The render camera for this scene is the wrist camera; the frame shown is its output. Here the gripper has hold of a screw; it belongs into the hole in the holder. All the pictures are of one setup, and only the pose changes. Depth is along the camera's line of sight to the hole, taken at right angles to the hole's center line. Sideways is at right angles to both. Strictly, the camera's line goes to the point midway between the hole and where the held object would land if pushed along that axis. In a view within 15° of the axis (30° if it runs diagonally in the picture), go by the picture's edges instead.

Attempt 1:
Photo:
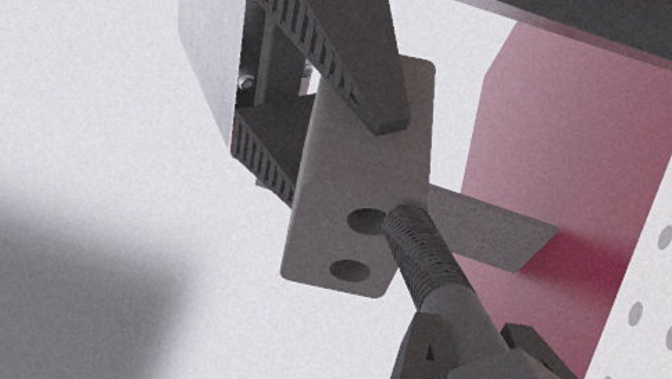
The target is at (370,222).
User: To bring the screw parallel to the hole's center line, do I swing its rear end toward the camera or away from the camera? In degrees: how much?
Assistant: away, 32 degrees
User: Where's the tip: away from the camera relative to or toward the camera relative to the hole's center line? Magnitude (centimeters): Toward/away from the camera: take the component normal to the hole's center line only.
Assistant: toward, 0.74 cm
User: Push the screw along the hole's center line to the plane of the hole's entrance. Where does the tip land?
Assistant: (407,205)

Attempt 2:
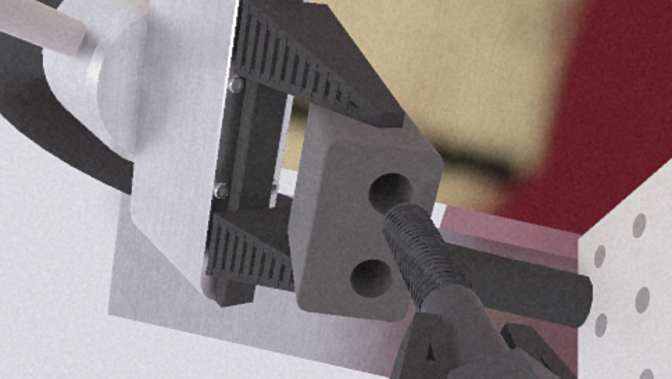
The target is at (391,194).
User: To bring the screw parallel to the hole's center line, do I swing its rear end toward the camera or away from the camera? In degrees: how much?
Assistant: 0 degrees
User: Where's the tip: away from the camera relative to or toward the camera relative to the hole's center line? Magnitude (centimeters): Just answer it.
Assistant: away, 0.01 cm
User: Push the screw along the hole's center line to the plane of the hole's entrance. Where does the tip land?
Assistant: (391,194)

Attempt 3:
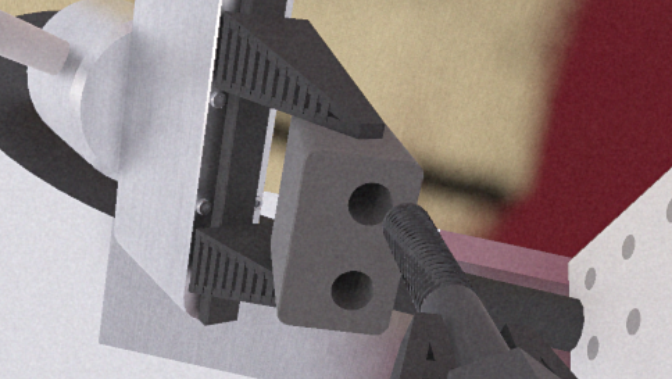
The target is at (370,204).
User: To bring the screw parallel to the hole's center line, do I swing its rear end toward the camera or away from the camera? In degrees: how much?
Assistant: toward, 2 degrees
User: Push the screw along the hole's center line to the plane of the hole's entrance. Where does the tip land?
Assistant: (391,199)

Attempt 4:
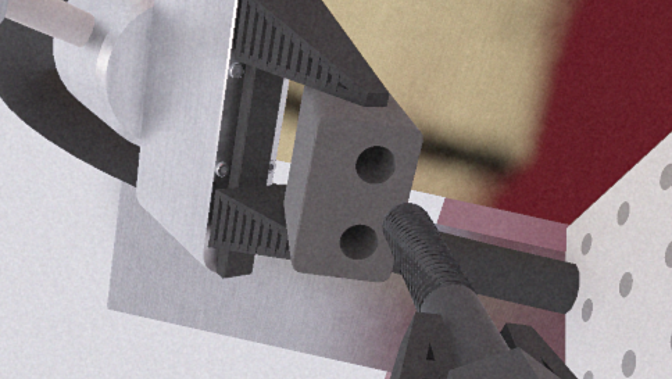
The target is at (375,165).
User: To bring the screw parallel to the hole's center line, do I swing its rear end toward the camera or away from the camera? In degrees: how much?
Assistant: 0 degrees
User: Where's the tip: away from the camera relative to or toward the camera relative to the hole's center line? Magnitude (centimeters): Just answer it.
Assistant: 0.00 cm
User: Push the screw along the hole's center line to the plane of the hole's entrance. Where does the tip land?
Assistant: (375,165)

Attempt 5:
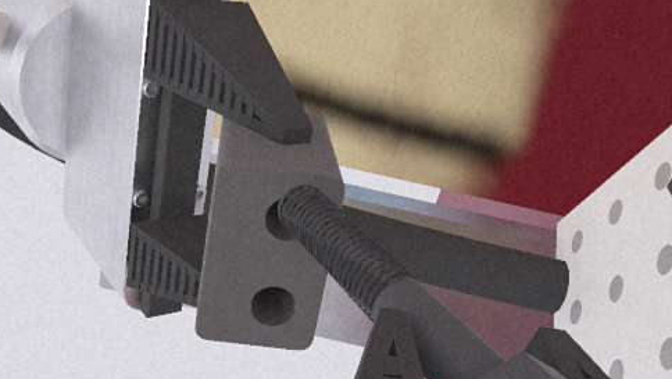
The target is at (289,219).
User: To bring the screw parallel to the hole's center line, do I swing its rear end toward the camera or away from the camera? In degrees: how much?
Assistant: toward, 8 degrees
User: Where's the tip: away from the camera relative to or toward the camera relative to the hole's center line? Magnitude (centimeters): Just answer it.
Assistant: toward, 0.68 cm
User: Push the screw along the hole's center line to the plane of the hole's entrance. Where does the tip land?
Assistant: (296,188)

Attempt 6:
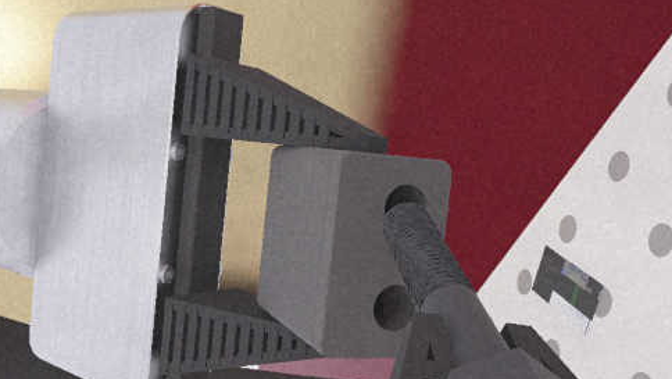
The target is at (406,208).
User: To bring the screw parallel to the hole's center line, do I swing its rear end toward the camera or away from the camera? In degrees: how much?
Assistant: away, 13 degrees
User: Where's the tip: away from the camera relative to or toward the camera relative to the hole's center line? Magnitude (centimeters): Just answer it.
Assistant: toward, 0.24 cm
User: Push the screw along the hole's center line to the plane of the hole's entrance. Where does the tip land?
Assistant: (392,220)

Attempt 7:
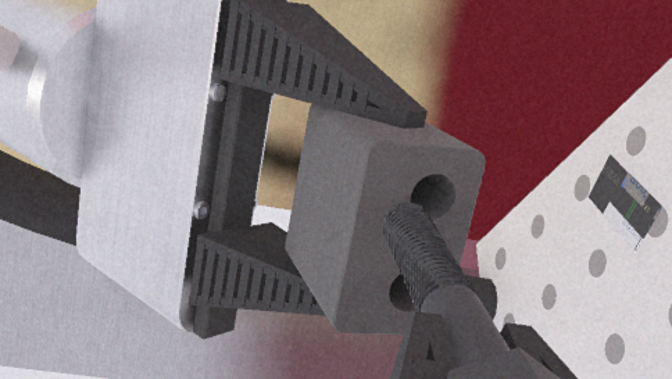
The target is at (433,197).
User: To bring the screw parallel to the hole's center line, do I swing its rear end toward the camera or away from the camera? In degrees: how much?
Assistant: away, 7 degrees
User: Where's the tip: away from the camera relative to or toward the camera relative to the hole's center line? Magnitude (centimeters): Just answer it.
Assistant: toward, 0.33 cm
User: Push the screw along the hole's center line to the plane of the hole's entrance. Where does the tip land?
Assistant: (398,217)
